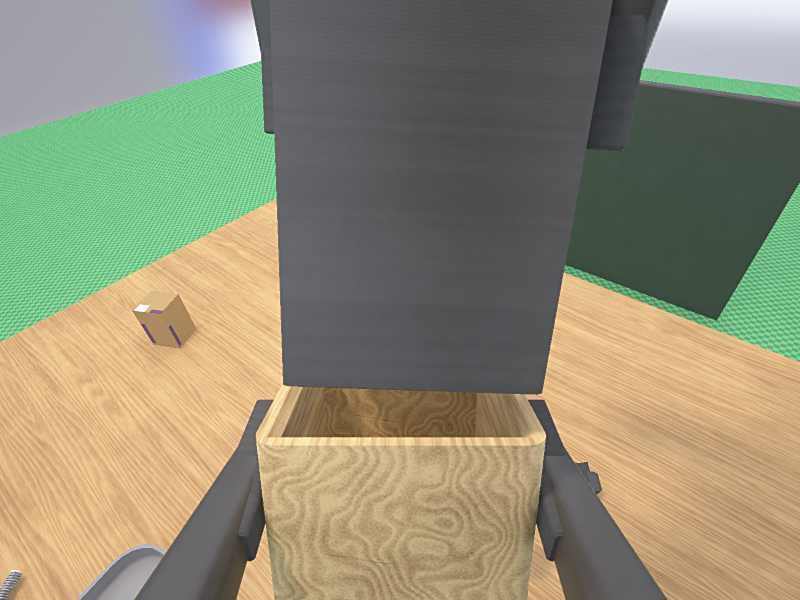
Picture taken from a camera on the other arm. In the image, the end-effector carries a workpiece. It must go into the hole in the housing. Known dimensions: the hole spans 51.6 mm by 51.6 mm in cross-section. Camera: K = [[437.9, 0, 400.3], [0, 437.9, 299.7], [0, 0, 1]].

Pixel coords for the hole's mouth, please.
x=400, y=375

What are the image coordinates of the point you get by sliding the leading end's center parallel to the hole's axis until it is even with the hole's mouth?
x=408, y=382

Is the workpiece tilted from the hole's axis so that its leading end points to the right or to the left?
Left

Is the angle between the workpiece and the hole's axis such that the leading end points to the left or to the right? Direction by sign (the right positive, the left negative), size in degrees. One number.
-3

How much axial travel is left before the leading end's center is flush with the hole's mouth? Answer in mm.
11.8 mm

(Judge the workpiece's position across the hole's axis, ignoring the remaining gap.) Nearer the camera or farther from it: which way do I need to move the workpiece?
Farther from it.

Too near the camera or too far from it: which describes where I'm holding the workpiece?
Too near the camera.

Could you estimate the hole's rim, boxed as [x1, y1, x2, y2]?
[278, 338, 522, 432]

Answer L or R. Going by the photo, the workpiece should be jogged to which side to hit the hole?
L

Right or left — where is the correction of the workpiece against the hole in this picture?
Left

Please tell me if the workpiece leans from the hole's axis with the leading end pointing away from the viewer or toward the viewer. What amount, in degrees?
Away, 1 degree

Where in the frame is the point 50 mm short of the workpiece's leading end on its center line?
x=422, y=126

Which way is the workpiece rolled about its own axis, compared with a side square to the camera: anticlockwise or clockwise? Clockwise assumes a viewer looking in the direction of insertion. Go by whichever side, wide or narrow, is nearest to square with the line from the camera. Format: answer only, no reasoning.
Anticlockwise

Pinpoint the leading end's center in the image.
x=408, y=339

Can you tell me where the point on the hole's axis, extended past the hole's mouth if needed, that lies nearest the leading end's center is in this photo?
x=400, y=334

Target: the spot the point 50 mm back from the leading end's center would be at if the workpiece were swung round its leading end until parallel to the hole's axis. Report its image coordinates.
x=409, y=126

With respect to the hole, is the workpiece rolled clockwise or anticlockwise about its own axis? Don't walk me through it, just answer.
Anticlockwise

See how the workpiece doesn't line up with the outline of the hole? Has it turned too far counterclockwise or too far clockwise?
counterclockwise

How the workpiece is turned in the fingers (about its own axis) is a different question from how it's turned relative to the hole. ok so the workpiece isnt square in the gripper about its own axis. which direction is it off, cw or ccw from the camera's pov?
ccw

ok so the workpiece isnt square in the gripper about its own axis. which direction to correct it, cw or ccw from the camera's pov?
cw

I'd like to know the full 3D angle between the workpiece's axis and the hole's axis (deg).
3 degrees
